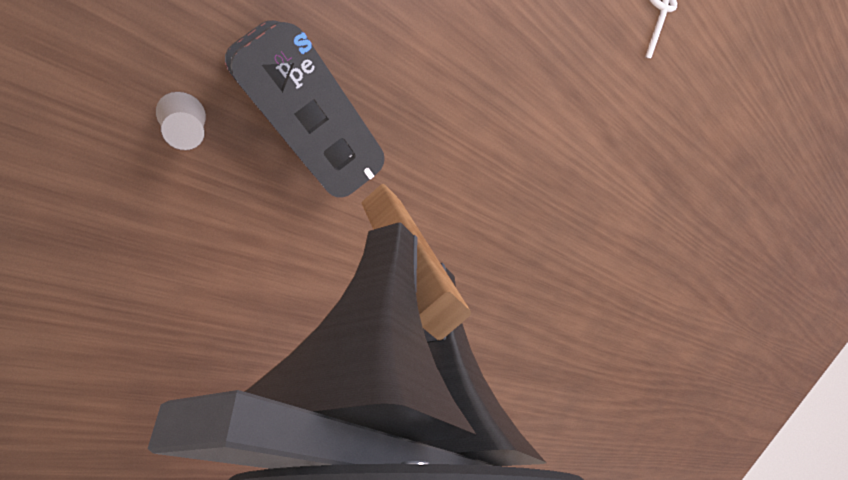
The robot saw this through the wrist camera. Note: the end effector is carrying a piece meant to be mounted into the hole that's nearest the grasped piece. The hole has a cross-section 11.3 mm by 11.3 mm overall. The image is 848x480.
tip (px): (381, 202)
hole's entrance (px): (340, 154)
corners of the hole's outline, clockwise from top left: (321, 152), (342, 136), (357, 156), (337, 172)
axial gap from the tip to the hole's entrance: 60.9 mm
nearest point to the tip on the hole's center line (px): (394, 202)
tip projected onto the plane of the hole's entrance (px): (329, 154)
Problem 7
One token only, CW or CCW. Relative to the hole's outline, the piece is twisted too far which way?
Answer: CCW
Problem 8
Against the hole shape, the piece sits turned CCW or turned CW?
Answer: CCW
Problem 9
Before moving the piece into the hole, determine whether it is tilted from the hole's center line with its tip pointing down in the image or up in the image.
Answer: up
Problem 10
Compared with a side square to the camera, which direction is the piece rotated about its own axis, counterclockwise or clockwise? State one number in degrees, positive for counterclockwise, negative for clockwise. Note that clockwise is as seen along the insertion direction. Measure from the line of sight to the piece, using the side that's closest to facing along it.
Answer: 15
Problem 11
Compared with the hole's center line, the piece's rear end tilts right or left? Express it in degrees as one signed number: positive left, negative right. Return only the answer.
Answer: 9
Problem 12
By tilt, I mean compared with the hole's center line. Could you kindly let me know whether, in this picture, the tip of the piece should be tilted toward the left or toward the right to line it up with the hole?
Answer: The tip should be tilted toward the left.
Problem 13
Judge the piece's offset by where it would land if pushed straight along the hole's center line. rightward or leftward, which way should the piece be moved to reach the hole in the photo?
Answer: rightward
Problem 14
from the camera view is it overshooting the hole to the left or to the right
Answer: to the left
